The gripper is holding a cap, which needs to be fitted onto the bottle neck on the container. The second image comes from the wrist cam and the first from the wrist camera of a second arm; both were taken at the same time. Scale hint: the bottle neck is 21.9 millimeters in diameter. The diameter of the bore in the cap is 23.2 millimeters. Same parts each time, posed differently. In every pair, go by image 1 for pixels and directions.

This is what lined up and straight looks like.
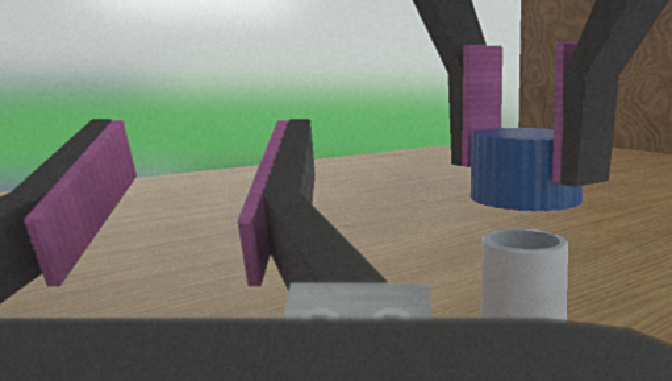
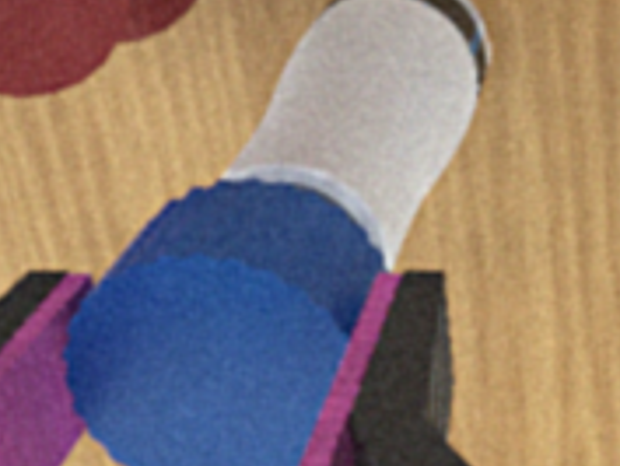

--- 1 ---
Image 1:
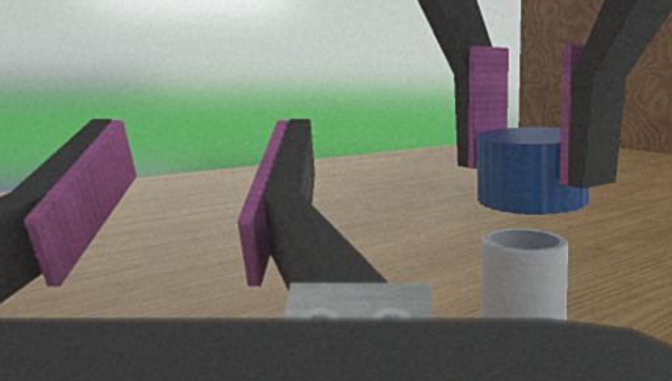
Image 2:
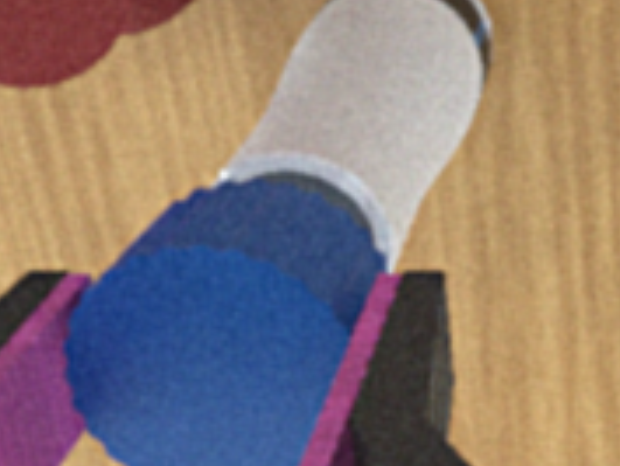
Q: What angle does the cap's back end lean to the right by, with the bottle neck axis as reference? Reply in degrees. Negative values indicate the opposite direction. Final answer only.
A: -2
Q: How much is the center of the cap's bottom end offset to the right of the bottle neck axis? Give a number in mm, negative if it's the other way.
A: +1.8
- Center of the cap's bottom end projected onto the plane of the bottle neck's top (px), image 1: (531, 238)

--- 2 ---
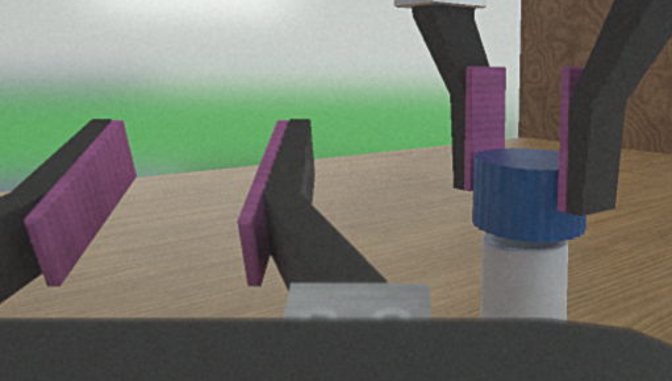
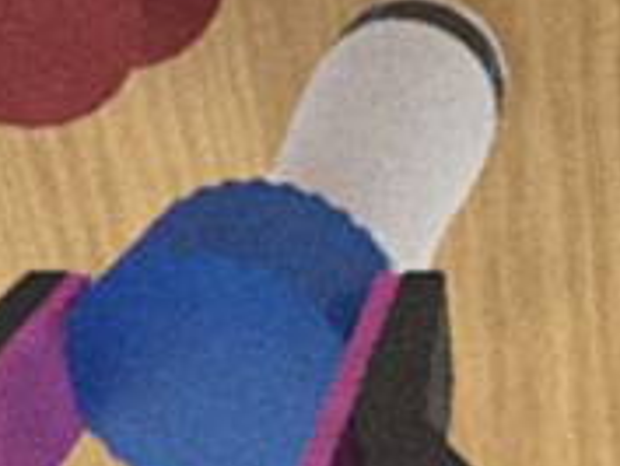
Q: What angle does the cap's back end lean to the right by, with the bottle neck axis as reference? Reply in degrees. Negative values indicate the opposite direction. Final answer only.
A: +2
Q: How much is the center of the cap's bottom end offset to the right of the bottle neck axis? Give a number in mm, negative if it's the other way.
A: +0.8
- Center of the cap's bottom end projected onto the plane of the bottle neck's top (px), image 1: (527, 242)
